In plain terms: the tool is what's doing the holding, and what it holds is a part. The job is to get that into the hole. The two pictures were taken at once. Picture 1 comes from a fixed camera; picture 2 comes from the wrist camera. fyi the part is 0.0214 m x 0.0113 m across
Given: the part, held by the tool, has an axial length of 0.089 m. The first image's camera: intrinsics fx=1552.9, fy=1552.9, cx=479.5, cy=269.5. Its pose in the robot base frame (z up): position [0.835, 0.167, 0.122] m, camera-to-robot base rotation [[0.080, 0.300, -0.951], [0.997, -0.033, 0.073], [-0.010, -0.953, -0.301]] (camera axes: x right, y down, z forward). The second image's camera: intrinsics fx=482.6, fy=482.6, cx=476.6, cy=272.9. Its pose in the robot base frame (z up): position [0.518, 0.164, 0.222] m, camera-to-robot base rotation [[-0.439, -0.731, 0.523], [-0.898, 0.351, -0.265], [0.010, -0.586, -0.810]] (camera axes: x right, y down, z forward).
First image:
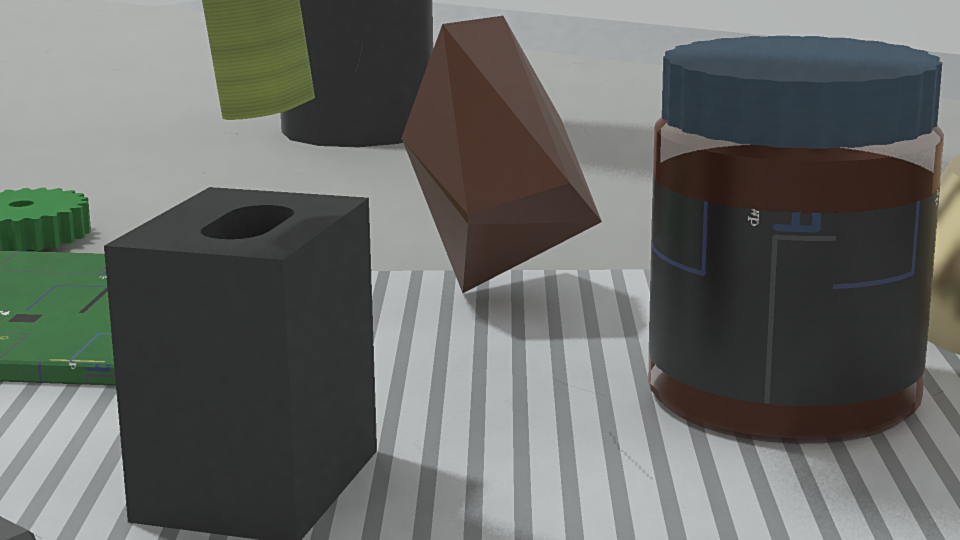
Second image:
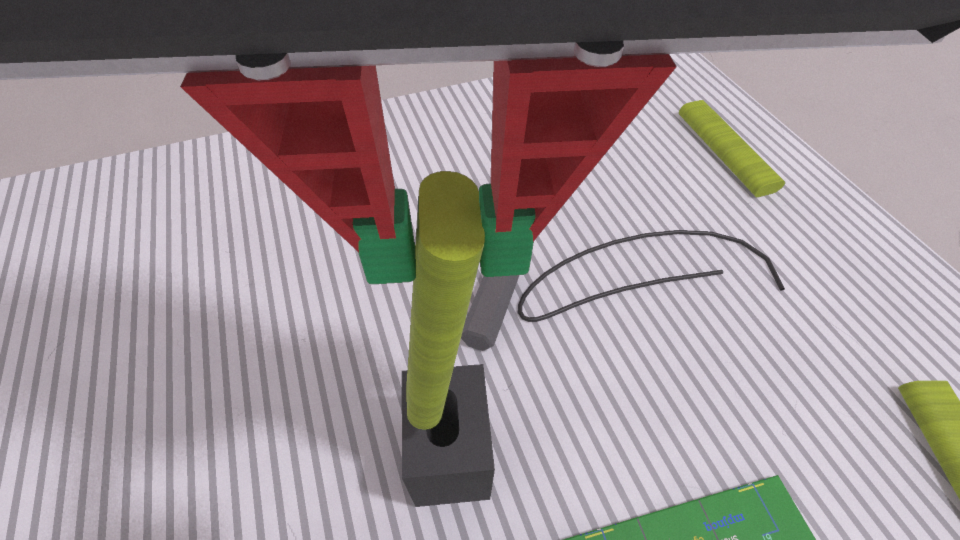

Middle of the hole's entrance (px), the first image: [248, 221]
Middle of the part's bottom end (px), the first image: [269, 107]
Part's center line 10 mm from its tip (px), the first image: [259, 47]
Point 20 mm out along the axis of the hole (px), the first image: [241, 106]
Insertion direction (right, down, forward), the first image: [0.01, 0.95, 0.30]
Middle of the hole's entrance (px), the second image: [442, 416]
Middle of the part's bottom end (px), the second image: [424, 396]
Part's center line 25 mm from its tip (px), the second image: [428, 364]
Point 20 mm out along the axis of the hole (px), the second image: [439, 395]
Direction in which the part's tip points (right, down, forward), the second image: [-0.14, 0.57, 0.81]
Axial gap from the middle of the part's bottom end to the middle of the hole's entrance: 20.0 mm
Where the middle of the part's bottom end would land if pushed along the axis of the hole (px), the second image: [428, 417]
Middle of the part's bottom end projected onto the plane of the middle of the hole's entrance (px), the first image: [275, 223]

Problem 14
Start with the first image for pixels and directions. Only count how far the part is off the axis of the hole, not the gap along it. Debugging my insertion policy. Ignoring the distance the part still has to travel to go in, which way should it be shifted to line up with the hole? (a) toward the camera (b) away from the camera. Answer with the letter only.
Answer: b

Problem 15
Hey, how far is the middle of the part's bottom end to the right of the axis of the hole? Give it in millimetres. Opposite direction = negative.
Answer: +4.5

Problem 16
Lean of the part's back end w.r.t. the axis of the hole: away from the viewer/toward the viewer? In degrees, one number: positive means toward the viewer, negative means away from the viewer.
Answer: -4

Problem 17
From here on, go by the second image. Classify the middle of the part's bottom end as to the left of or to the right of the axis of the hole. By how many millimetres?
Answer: 4.9 mm left

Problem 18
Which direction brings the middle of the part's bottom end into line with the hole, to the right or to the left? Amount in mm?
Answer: 4.9 mm right
